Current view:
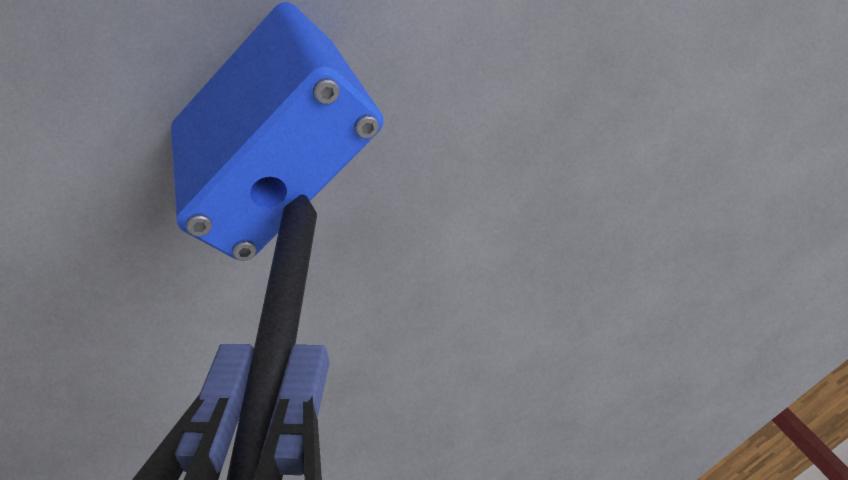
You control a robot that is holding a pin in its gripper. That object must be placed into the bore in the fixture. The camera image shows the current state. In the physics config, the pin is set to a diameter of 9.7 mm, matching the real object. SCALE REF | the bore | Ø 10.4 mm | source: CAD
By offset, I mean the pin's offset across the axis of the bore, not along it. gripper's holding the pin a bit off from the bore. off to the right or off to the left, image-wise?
to the right
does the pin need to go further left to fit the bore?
yes
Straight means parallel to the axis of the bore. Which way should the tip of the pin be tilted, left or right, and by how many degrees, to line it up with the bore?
Left, 23.1 degrees
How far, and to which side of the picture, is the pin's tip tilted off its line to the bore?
23.1° to the right
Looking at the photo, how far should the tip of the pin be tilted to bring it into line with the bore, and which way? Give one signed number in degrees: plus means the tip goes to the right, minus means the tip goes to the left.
-23.1°
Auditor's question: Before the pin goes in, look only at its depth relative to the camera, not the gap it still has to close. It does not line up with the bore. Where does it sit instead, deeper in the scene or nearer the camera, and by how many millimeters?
Deeper in the scene, 4.4 mm
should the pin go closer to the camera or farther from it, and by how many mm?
closer to the camera, 4.4 mm
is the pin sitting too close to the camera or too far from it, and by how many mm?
too far from the camera, 4.4 mm
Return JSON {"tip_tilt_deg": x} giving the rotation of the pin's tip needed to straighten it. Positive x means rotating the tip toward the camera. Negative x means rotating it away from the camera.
{"tip_tilt_deg": -16.4}
